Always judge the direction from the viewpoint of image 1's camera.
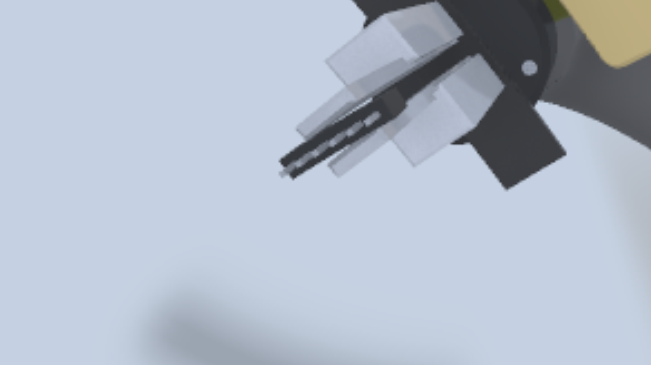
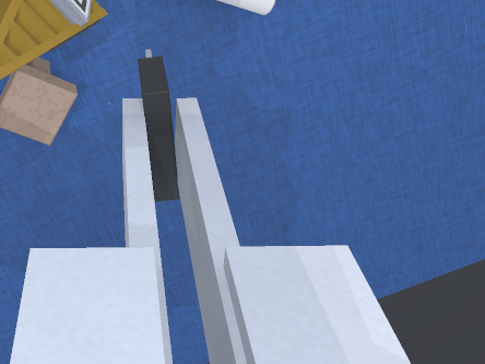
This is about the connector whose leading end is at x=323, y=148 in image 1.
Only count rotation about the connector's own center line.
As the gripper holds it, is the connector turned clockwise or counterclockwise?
Clockwise
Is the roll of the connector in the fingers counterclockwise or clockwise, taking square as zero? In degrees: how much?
7 degrees clockwise
